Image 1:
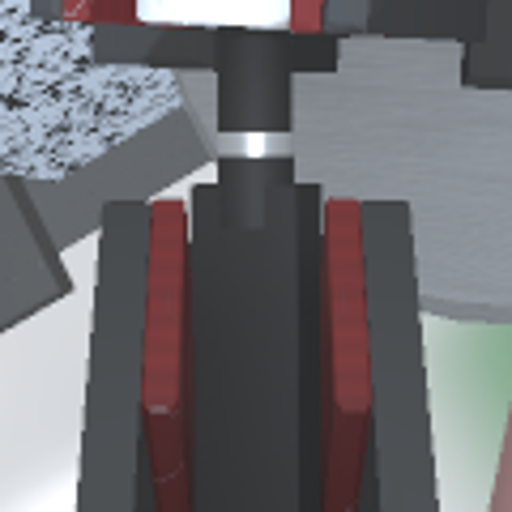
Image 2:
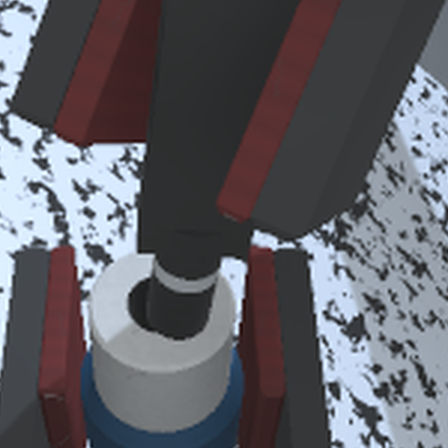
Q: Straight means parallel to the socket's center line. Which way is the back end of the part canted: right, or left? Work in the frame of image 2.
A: It's canted right.

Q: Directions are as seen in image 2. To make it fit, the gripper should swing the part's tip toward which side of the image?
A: Right

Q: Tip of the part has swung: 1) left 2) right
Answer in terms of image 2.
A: 1

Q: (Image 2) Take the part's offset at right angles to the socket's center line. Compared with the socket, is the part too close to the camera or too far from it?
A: Too close

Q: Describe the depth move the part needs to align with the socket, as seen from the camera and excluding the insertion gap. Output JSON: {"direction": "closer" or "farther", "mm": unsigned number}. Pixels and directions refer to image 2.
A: {"direction": "farther", "mm": 1.6}

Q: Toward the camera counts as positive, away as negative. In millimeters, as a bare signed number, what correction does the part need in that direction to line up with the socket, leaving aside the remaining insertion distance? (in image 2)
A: -1.6

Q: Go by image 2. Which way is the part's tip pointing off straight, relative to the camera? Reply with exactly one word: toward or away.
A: toward

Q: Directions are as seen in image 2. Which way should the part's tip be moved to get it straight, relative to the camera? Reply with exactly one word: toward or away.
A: away

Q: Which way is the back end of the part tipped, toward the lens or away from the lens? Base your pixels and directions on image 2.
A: Away from the lens

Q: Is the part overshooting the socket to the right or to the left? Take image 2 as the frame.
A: right

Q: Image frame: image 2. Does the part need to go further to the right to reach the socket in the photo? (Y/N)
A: N

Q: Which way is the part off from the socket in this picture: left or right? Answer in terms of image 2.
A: right
